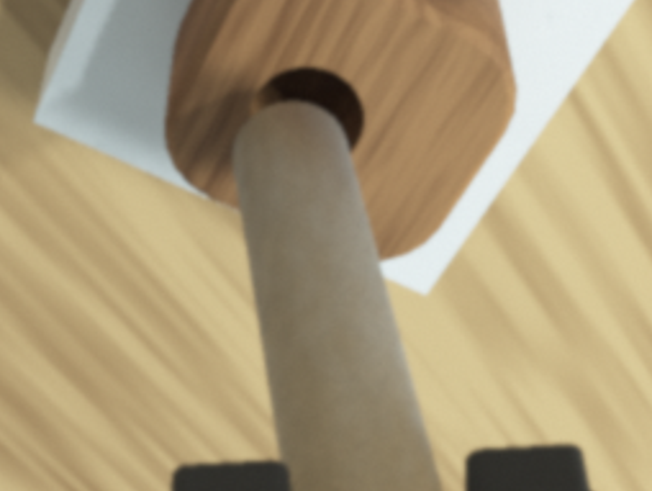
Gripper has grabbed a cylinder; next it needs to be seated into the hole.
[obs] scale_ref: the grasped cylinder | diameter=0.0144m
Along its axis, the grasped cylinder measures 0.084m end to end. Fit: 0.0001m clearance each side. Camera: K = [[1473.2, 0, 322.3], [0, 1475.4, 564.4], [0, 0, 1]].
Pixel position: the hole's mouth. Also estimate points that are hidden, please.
(307, 120)
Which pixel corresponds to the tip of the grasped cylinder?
(289, 152)
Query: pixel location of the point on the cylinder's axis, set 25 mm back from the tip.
(313, 261)
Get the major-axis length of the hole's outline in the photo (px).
115
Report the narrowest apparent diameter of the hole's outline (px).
104
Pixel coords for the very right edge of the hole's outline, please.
(364, 120)
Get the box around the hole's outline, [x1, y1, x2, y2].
[249, 66, 364, 170]
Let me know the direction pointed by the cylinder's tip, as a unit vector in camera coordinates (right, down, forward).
[-0.12, -0.69, 0.72]
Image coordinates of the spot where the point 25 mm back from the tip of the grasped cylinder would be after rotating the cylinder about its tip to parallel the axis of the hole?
(288, 271)
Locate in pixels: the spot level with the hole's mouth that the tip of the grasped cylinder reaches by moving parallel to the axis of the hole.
(289, 123)
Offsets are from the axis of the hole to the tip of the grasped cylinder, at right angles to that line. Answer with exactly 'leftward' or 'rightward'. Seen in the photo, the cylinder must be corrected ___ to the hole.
rightward
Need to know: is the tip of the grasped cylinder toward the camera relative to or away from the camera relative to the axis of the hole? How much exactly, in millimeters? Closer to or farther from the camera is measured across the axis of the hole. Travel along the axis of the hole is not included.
0.4 mm away
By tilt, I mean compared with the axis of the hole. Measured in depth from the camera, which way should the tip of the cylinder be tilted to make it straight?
Toward the camera
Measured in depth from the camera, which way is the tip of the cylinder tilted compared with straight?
Away from the camera
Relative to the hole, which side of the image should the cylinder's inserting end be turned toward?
Right
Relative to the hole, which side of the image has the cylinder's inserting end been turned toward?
Left
